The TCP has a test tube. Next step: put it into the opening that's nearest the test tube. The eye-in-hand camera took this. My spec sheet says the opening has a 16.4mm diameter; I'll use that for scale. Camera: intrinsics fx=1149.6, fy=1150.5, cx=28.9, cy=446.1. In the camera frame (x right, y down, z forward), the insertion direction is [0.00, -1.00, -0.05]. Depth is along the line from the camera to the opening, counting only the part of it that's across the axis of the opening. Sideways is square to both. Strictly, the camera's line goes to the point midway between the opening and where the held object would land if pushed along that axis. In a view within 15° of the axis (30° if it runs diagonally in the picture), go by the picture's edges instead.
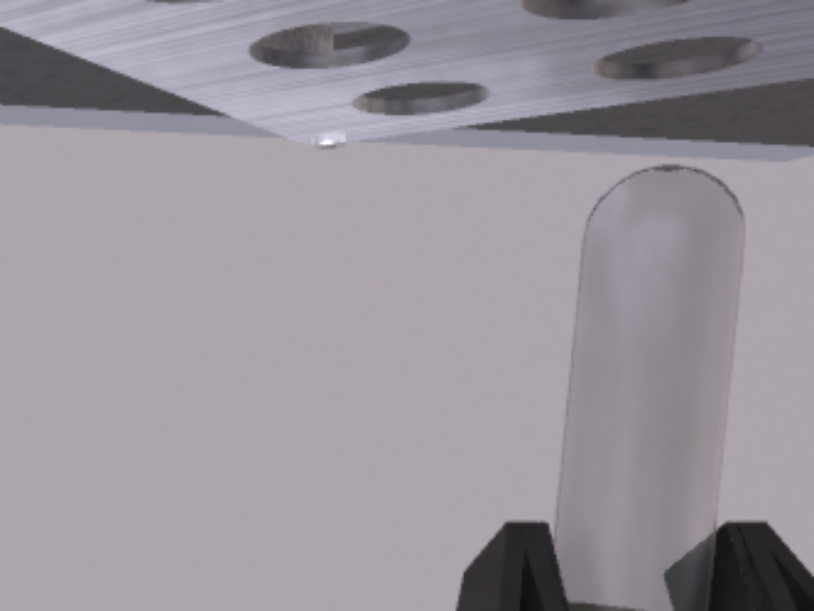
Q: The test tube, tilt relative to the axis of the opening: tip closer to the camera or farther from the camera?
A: farther
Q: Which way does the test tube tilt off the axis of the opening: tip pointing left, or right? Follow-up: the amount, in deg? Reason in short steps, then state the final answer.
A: Tip at (669, 167)
30 mm back along its center line: (641, 442)
If it were straight, that would be at (661, 443)
The difference has a component of 19.7 px left
At about 10.34 px/mm, that's 19.7 / 10.34 = 1.9 mm
Its tail end leans asin(1.9 / 30) = 4° that way, so its tip points right
=> right, 4°
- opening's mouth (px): (674, 59)
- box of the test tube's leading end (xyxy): [652, 164, 685, 171]
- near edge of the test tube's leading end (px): (669, 164)
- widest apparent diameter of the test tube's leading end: 33 px
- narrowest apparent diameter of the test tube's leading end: 7 px
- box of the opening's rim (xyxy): [590, 36, 763, 80]
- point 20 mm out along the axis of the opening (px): (669, 245)
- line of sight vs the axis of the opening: 76°
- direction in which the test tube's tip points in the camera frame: [0.09, -1.00, -0.02]
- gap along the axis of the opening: 11.6 mm
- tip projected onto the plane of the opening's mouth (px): (672, 59)
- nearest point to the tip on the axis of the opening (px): (671, 167)
